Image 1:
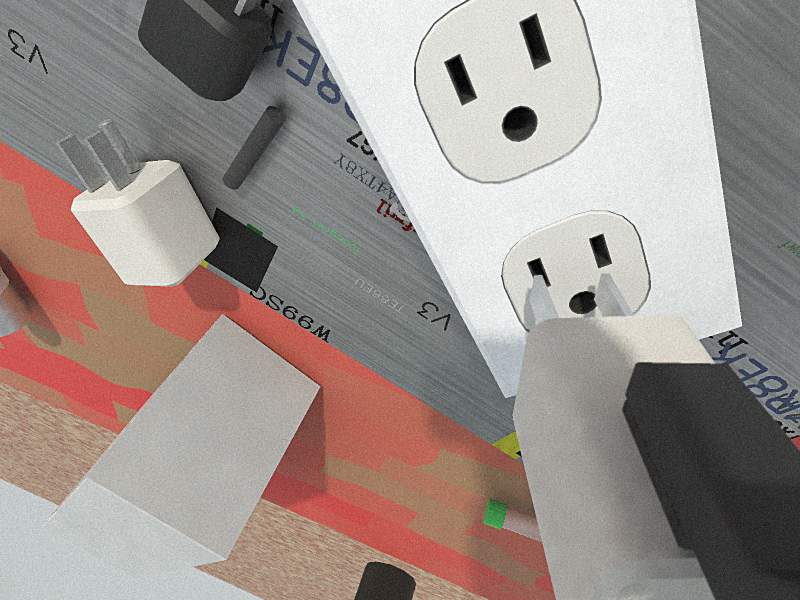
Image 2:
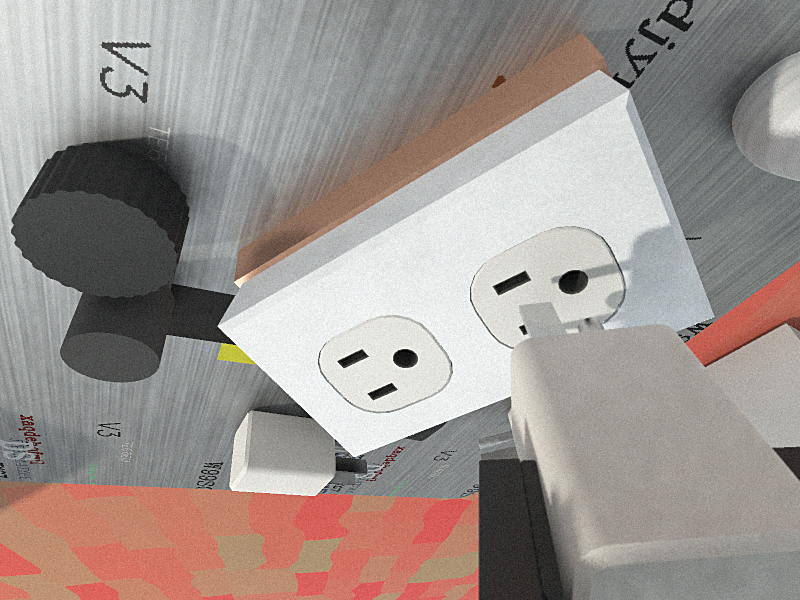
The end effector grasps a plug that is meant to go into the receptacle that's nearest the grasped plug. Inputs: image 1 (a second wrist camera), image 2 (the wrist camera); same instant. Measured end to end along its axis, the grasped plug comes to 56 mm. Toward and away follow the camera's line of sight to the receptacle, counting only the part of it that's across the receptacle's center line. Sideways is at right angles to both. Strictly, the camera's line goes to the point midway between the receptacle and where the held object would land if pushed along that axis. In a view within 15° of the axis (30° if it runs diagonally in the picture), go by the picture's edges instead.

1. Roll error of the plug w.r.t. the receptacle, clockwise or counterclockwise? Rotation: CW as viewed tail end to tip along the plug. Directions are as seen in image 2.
clockwise
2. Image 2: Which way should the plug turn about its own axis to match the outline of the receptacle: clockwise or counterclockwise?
counterclockwise
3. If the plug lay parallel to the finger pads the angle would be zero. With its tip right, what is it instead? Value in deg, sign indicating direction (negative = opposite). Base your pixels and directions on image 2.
-3
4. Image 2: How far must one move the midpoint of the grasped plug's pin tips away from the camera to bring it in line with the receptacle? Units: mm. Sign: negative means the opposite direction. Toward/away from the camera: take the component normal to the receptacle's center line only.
-4.3
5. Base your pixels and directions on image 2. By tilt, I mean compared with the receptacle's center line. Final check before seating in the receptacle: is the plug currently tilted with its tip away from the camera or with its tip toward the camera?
It is tilted with its tip 2° away from the camera.
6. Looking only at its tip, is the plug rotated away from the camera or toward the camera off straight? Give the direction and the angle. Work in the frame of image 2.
Away from the camera, 2°
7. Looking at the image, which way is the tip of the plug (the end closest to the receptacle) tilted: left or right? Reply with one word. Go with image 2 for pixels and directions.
left
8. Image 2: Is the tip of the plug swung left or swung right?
It's swung left.
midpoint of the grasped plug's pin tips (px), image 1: (563, 306)
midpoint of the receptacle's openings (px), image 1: (576, 282)
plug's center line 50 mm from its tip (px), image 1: (675, 569)
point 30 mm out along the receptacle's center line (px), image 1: (623, 384)
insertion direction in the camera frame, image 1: [0.04, -0.58, 0.82]
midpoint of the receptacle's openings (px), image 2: (546, 294)
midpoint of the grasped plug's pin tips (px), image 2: (559, 328)
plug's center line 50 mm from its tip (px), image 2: (674, 565)
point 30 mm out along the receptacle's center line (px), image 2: (581, 396)
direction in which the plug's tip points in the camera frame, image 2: [0.00, -0.52, 0.86]
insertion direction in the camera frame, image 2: [0.06, -0.57, 0.82]
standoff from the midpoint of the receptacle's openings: 7.0 mm
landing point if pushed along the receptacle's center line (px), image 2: (552, 309)
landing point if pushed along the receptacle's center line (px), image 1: (555, 287)
